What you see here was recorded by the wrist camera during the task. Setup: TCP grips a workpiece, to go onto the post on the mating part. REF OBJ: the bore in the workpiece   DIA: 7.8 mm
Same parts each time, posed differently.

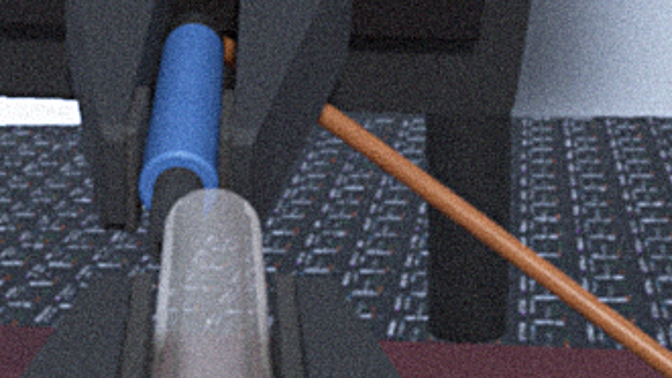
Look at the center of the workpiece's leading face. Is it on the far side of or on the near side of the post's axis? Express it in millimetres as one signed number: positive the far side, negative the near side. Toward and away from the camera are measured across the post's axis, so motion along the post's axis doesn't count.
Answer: -4
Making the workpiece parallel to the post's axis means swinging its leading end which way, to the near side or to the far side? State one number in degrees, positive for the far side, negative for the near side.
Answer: -2.5

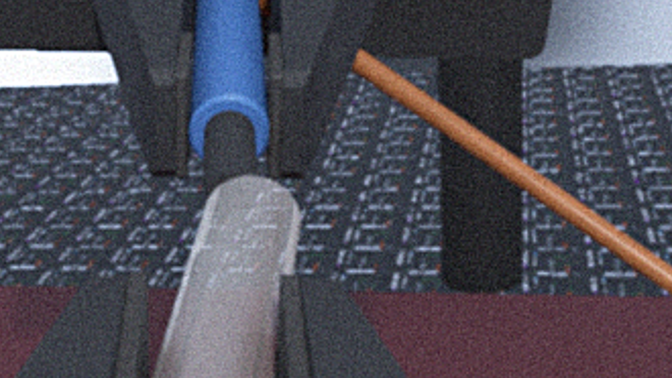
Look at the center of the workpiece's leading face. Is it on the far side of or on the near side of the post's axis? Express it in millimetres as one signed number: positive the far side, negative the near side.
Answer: 1
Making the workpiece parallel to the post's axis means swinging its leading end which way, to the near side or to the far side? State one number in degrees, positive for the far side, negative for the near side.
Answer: -1.1

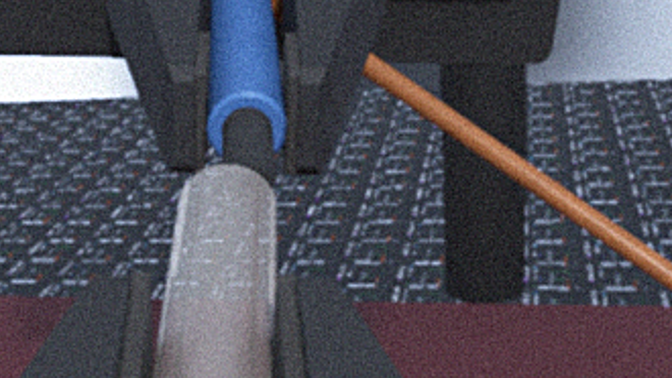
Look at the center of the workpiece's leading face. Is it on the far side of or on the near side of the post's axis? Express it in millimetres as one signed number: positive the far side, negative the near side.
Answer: -1
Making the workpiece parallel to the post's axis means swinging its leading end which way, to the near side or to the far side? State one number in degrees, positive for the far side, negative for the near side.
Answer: 2.8

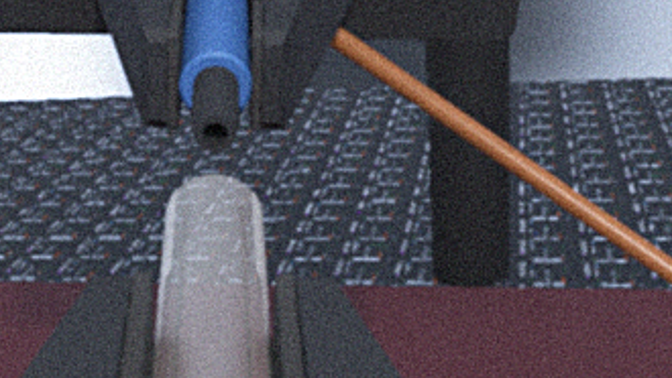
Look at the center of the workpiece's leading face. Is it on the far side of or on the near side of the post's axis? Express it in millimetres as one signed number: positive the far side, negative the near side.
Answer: 0
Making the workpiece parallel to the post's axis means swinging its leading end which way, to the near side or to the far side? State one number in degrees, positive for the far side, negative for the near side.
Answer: 0.0

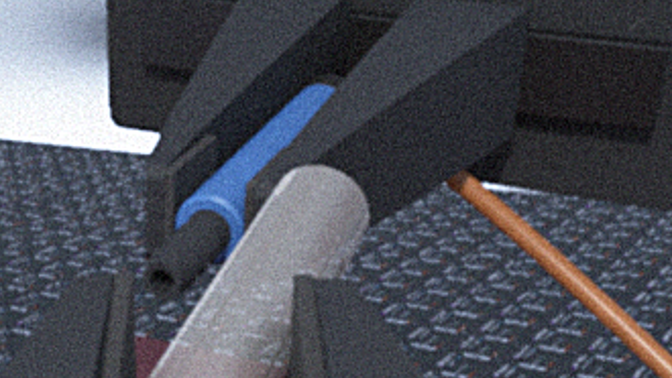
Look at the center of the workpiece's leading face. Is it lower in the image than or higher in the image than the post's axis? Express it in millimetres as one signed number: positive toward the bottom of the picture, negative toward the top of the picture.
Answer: -18
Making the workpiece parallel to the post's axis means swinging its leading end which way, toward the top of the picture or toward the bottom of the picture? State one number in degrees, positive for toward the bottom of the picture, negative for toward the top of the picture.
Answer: 7.9

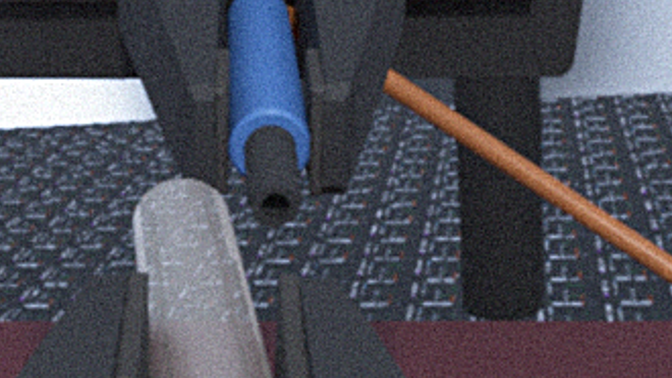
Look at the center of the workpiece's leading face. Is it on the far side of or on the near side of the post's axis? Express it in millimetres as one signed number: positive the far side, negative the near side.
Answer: 0
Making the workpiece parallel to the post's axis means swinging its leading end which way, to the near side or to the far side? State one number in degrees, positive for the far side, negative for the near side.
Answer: 0.2

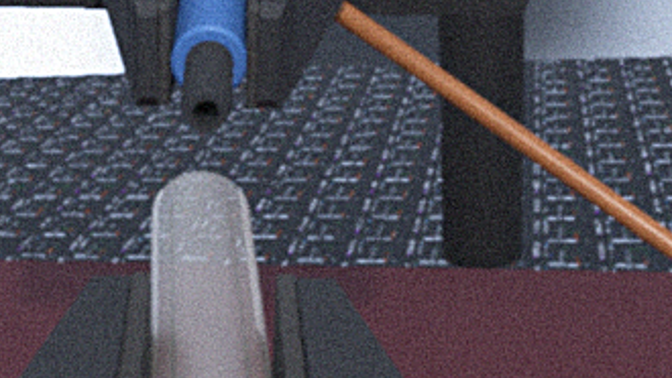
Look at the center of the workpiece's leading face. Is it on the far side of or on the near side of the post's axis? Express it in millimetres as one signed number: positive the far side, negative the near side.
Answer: 5
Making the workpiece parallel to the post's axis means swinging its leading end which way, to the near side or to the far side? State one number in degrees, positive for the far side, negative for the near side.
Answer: -0.5
